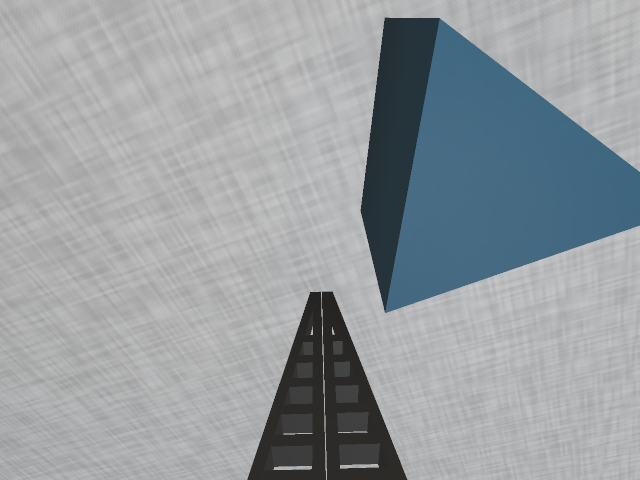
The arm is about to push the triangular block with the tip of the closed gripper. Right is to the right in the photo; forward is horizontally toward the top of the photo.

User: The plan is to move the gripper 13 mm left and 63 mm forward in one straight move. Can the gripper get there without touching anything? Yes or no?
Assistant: Yes
